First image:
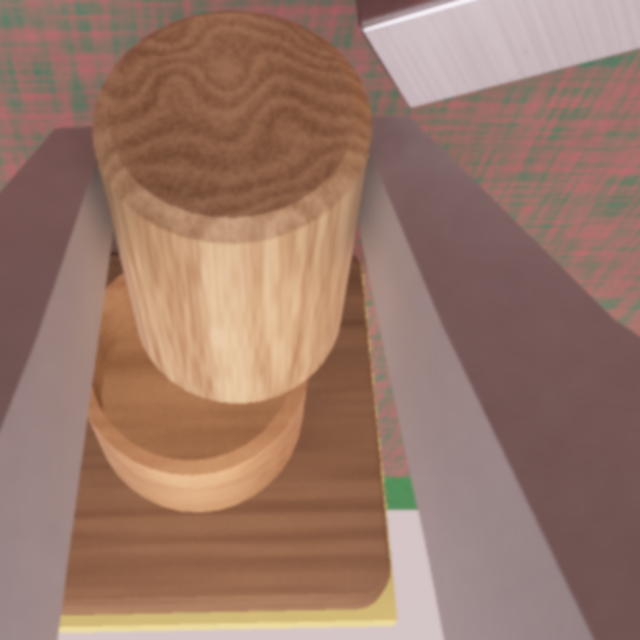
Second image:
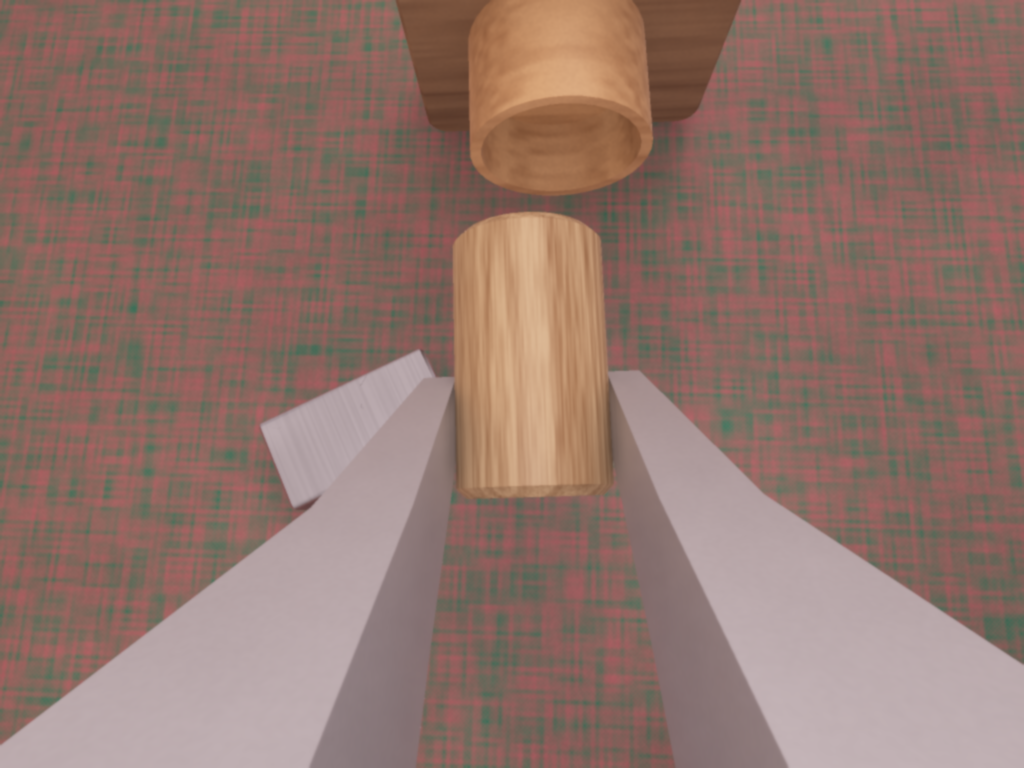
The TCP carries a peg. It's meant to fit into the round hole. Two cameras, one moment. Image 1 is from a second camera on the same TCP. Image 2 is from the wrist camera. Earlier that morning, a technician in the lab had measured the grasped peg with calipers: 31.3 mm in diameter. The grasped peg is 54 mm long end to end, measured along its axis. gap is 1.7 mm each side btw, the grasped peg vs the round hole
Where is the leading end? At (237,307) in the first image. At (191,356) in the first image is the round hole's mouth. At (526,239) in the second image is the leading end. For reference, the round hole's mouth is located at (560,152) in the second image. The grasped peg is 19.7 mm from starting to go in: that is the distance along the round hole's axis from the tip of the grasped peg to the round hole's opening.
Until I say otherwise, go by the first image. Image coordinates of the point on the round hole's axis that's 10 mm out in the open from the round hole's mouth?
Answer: (188,335)
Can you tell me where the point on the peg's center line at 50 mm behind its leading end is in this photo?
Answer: (231,129)
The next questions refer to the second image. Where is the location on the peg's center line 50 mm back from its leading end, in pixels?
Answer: (534,476)
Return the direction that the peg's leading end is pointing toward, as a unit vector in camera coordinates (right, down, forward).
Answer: [-0.03, -0.98, 0.17]
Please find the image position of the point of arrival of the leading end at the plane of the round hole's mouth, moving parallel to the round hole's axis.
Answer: (523,155)
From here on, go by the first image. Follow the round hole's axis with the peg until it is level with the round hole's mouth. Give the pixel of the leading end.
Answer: (239,352)
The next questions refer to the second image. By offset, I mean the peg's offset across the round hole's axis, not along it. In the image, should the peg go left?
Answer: No
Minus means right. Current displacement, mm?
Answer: 8.1 mm
